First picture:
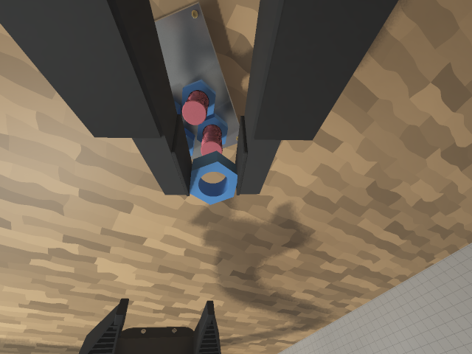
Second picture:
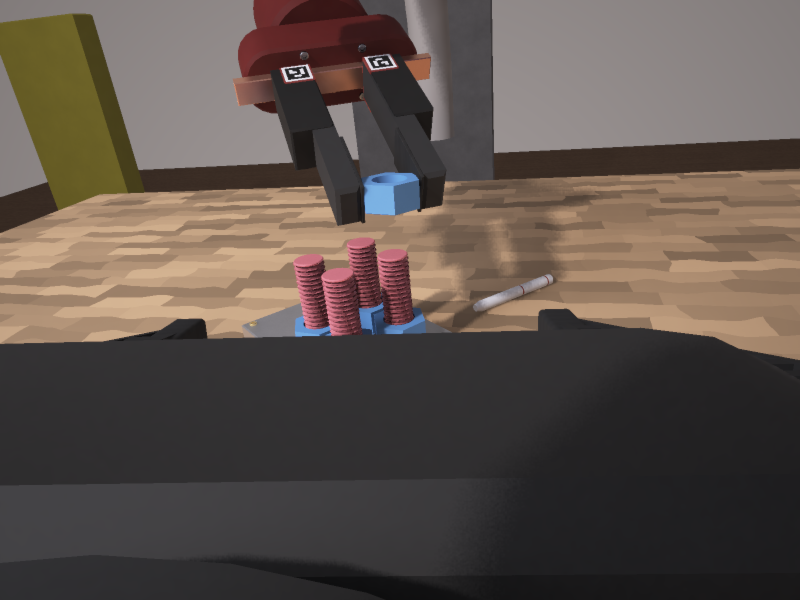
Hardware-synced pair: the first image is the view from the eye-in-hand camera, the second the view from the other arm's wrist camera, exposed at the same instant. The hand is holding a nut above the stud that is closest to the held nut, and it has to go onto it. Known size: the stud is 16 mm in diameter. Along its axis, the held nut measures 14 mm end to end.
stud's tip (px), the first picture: x=211, y=151
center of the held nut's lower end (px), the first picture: x=213, y=172
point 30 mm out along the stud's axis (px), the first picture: x=211, y=173
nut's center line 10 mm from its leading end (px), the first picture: x=213, y=181
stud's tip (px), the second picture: x=392, y=254
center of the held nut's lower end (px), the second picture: x=391, y=207
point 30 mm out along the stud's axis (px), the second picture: x=386, y=195
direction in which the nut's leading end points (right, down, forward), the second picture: [0.06, 0.90, 0.43]
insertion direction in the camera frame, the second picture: [0.09, 0.90, 0.43]
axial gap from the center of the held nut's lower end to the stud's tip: 25 mm
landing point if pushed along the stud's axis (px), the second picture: x=396, y=255
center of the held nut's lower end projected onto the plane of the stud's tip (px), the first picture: x=213, y=154
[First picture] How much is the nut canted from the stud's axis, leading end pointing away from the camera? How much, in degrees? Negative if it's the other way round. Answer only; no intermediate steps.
0
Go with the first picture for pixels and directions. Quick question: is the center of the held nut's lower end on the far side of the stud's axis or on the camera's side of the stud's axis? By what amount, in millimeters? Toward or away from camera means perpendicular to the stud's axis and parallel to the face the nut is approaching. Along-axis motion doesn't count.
2 mm to the far side
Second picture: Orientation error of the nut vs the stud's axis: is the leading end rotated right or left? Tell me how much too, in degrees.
2° left
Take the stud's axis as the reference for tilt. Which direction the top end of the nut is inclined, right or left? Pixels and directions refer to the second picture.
It is inclined to the right.
